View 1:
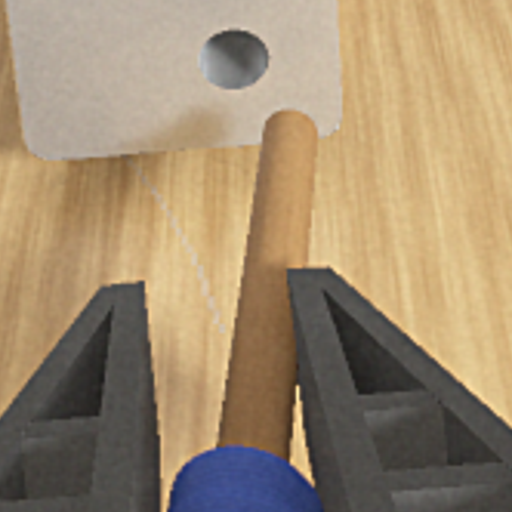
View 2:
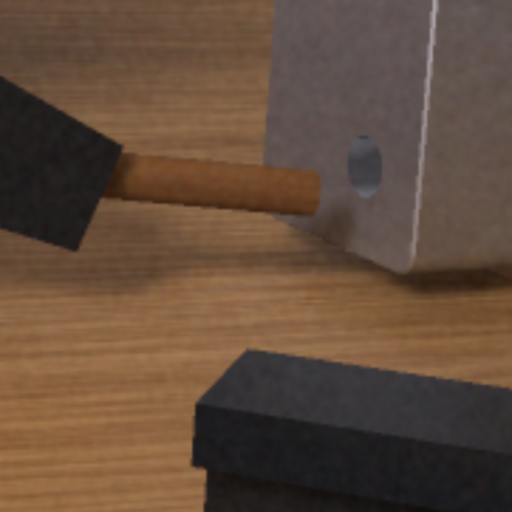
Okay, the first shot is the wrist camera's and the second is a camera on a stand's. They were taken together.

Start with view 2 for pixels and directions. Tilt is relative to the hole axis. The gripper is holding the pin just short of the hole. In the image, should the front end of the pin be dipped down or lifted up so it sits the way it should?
up
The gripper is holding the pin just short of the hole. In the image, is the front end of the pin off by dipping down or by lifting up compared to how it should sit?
down
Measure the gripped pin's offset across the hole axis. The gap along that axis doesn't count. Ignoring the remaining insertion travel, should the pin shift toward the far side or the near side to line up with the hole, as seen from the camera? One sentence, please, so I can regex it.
It should shift toward the far side.
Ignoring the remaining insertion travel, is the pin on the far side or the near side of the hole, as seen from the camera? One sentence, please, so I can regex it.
It is on the near side.
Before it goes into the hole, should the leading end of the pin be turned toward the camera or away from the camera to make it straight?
away
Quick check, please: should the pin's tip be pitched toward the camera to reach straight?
No
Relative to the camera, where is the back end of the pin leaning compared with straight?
Away from the camera
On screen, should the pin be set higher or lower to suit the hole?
higher
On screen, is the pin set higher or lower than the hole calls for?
lower
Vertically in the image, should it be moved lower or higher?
Higher
